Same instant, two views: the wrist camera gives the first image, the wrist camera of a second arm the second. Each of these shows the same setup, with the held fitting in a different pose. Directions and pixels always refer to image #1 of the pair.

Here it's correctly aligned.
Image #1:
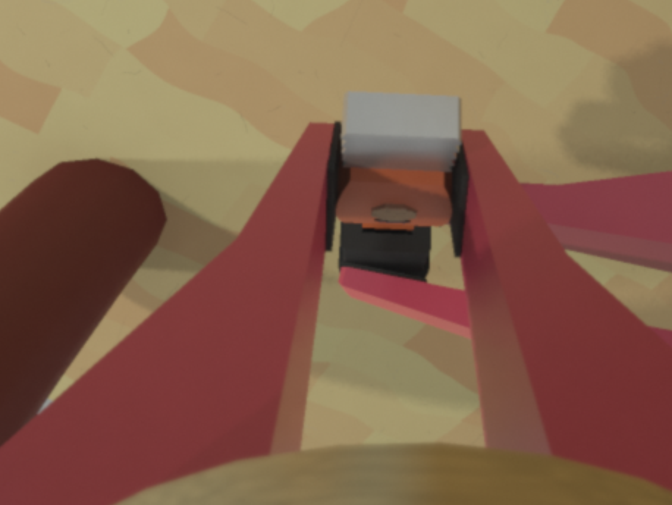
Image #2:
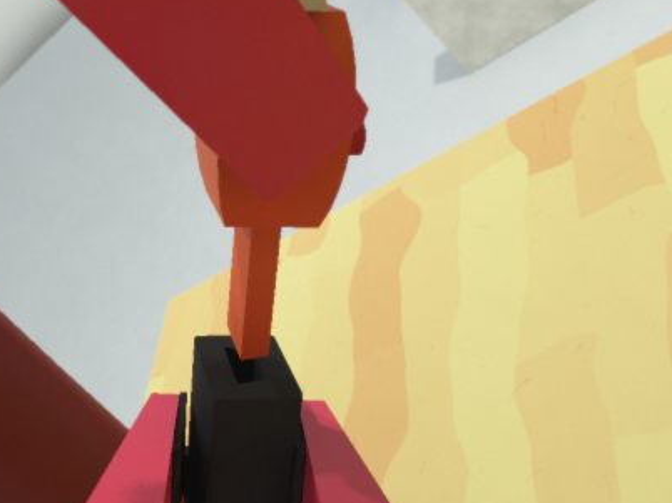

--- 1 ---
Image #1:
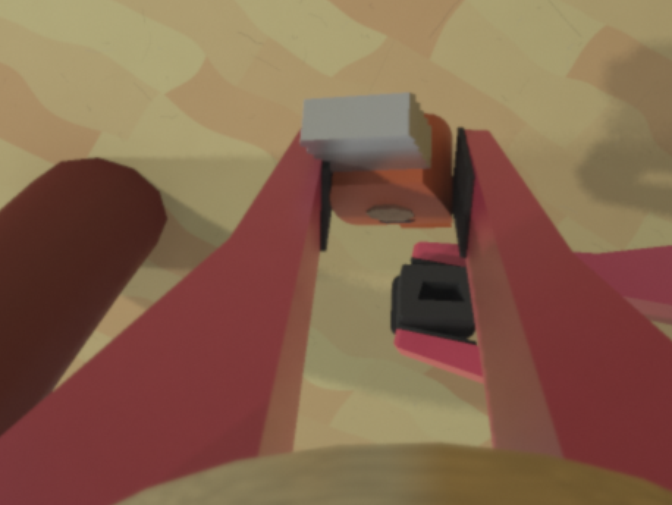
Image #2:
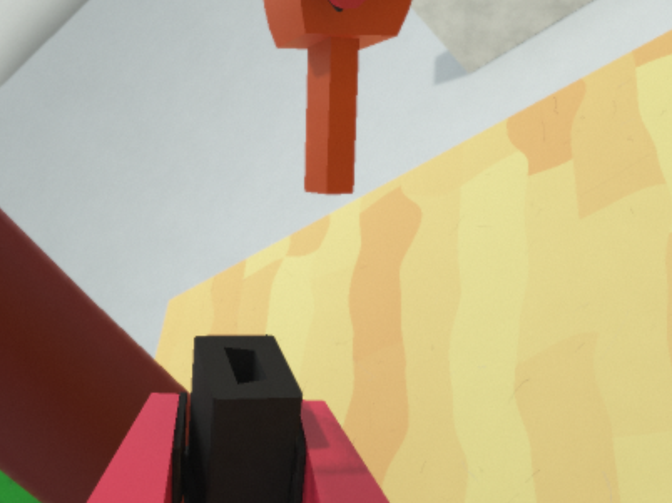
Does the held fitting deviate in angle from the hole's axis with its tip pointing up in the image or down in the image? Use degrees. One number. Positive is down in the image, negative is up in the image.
0
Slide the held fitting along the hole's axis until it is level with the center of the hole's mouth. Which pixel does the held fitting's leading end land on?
[419, 245]
